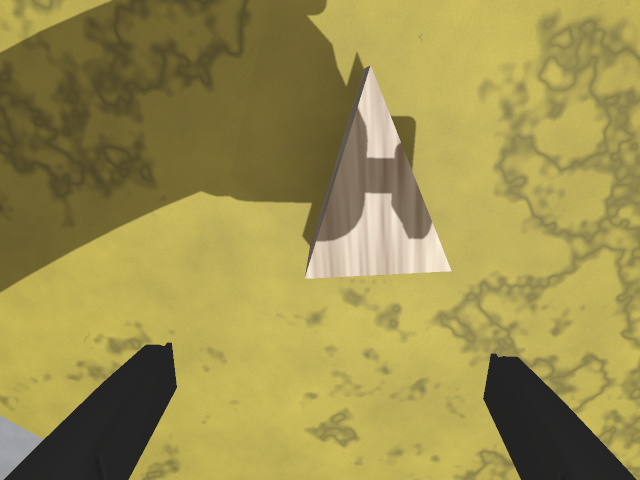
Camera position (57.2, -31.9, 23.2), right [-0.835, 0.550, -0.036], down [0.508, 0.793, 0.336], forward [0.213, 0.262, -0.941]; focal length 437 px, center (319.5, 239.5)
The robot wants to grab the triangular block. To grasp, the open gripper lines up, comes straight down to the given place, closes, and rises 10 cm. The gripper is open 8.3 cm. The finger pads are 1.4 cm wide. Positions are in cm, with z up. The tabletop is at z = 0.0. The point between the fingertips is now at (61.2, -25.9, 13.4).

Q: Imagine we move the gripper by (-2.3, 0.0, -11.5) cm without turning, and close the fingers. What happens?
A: It's held firmly, and lifts cleanly.

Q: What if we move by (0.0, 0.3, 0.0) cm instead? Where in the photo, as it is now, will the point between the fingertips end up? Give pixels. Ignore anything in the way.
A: (334, 377)

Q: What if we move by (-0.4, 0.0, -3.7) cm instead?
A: (339, 299)
